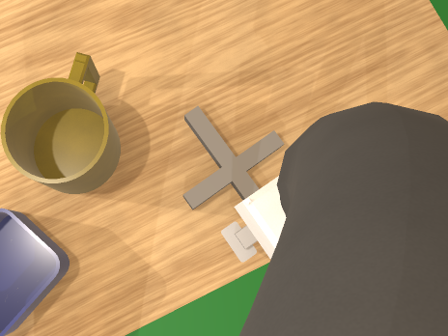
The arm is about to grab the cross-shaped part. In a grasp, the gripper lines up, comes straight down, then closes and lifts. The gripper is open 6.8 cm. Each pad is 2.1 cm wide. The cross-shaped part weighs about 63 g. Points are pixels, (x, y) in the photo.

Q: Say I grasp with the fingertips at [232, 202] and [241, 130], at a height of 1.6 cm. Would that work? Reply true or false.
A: true
